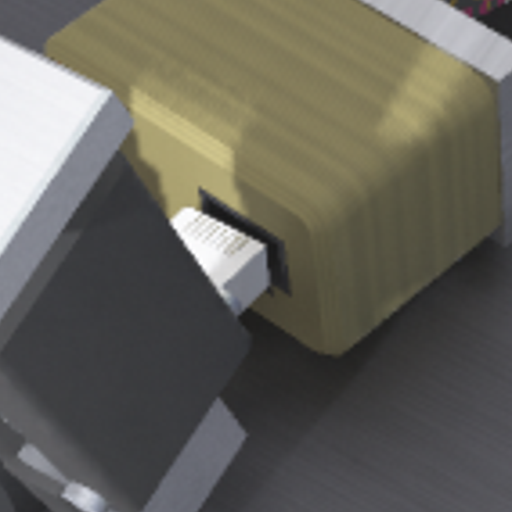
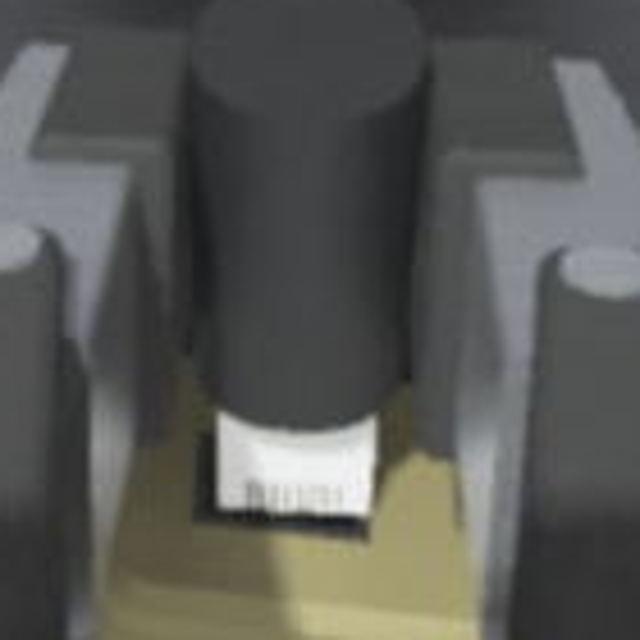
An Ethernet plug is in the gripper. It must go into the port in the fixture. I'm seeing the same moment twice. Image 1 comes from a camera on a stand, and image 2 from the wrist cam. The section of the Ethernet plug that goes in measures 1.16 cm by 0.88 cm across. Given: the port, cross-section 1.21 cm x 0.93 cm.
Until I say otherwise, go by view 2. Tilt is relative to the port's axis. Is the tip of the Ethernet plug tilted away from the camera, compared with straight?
Yes
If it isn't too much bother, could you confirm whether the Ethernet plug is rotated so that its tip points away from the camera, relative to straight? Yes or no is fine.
Yes
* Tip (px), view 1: (229, 244)
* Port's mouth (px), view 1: (245, 241)
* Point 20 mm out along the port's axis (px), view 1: (122, 336)
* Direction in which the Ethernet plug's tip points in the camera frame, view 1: [0.56, -0.65, 0.51]
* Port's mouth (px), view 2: (283, 485)
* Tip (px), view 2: (294, 477)
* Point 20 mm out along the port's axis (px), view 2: (320, 322)
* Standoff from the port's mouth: 2 mm
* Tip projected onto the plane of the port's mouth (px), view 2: (291, 490)
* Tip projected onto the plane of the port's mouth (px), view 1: (240, 236)
